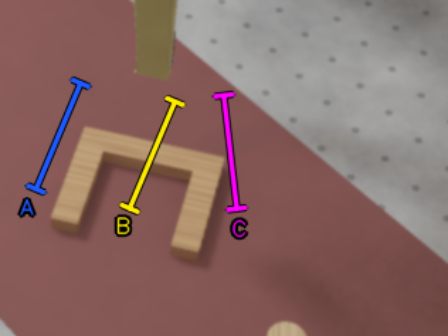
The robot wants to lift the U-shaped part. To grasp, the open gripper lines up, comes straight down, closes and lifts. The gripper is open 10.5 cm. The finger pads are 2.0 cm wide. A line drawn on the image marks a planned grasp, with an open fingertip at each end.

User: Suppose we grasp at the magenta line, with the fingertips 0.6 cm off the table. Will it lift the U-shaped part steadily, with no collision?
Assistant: No.
